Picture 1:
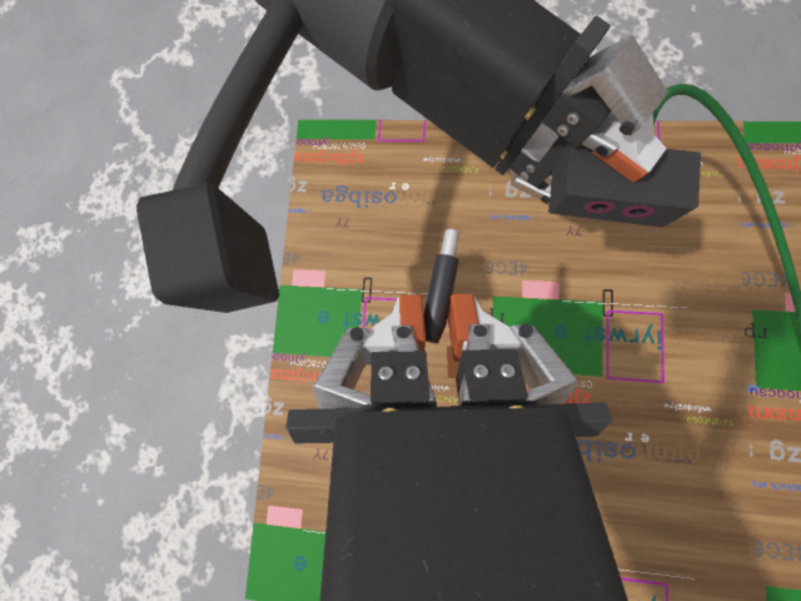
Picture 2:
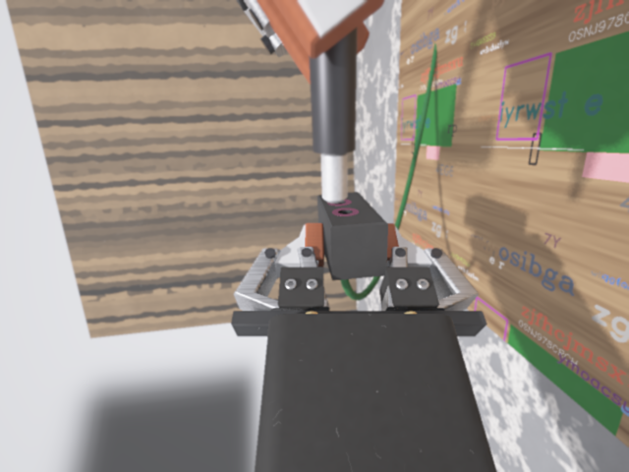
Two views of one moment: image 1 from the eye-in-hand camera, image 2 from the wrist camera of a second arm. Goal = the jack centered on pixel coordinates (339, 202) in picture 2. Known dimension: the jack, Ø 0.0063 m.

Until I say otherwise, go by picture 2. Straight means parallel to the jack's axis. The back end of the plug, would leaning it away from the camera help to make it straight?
Yes
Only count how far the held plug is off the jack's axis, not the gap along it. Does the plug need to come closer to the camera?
No.
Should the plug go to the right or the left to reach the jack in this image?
The right
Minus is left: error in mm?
-1.4 mm
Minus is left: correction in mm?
1.4 mm
